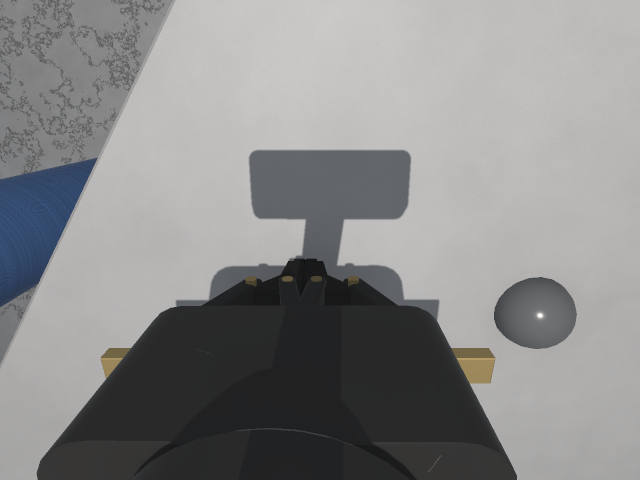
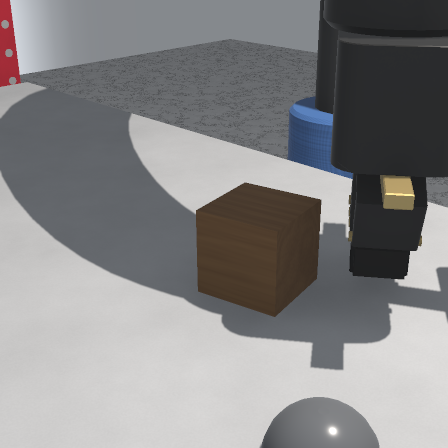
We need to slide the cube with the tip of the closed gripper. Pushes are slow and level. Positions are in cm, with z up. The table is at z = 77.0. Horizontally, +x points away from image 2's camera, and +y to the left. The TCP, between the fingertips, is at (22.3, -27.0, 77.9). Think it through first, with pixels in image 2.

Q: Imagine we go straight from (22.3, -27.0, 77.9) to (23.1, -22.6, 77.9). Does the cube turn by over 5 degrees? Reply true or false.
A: Center of mass: (259, 246)
Path: (377, 269) to (280, 262)
Looking along the push, its line passes 0.8 cm right of the center of mass.
Pushing on the right turns it counterclockwise.
Answer: true
